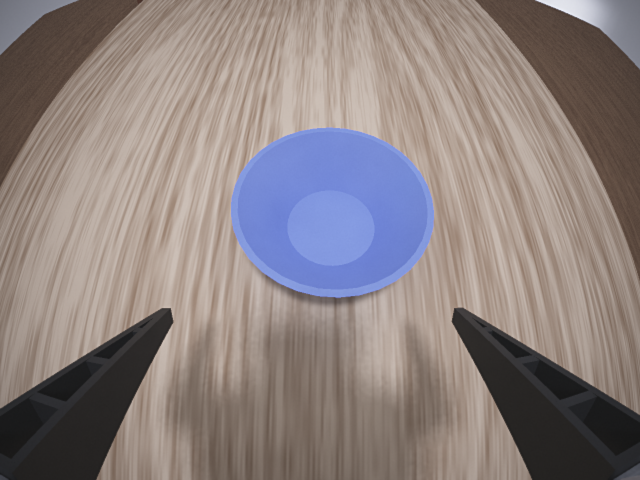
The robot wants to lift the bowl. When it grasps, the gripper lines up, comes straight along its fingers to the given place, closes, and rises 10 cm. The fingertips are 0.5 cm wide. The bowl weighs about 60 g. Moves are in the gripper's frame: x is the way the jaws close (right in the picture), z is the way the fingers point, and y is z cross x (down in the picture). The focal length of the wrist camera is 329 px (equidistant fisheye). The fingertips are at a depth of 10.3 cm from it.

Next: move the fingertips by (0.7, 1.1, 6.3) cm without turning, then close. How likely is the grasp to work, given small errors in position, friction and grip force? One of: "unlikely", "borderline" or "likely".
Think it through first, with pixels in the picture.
Open fingertips: (233, 274) and (416, 274)
Their height above the table: 0.9 cm
Way in: clear.
The fingers overlap it by 2.9 cm from their tips.
They meet a corner or a slope.
That's too steep for friction to hold.
Answer: unlikely

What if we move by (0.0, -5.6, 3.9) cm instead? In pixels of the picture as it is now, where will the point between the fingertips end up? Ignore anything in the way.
(312, 140)

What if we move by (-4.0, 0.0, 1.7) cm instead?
(209, 294)

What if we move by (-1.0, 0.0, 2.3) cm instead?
(286, 289)

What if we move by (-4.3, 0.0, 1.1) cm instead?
(195, 301)

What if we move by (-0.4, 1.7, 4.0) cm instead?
(304, 306)

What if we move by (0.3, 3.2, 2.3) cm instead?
(319, 356)

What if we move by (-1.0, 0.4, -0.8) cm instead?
(278, 343)

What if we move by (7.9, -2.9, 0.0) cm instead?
(539, 234)
